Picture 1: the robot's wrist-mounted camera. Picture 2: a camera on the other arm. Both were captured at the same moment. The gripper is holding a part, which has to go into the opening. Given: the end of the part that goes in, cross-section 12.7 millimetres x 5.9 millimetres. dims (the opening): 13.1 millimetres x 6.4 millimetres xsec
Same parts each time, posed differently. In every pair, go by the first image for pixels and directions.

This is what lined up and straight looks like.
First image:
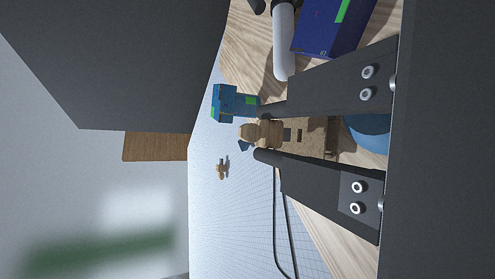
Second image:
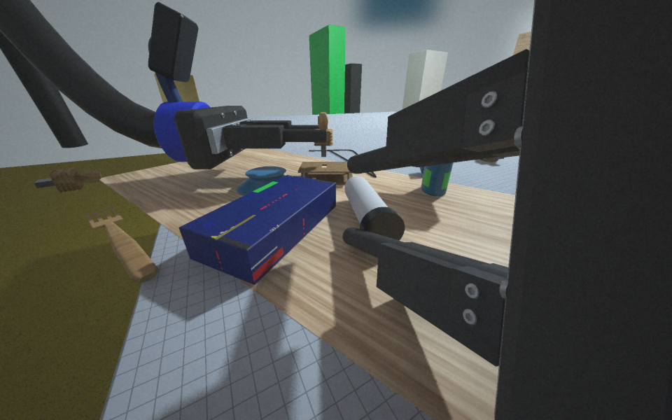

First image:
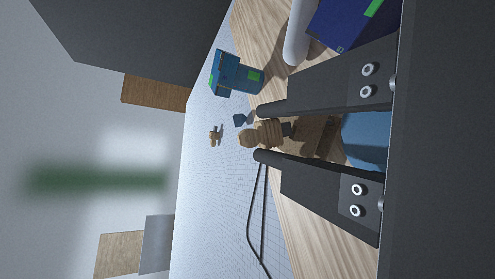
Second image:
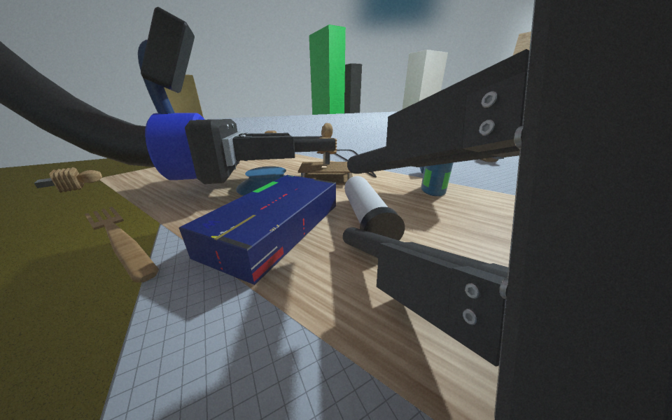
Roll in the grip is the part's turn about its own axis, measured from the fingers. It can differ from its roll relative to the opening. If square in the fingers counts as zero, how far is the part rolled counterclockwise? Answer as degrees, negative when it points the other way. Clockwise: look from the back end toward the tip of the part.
-1
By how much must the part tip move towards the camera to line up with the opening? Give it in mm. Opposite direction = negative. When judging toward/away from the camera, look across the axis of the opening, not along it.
+2.3
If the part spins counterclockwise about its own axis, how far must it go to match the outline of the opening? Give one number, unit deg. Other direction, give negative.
-15
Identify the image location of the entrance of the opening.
(292, 132)

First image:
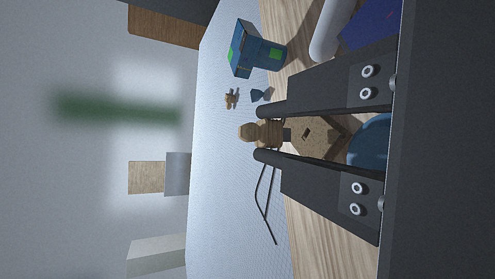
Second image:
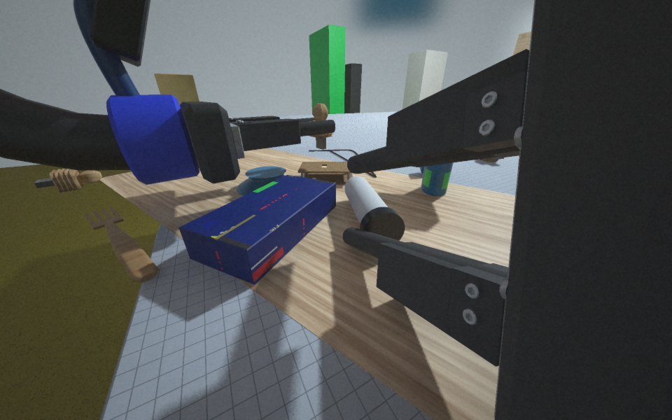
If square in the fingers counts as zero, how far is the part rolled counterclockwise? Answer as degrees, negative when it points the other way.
+7
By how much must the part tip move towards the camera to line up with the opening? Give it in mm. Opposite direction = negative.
-2.6
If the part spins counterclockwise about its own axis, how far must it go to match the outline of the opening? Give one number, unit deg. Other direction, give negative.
-41
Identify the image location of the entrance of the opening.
(305, 134)
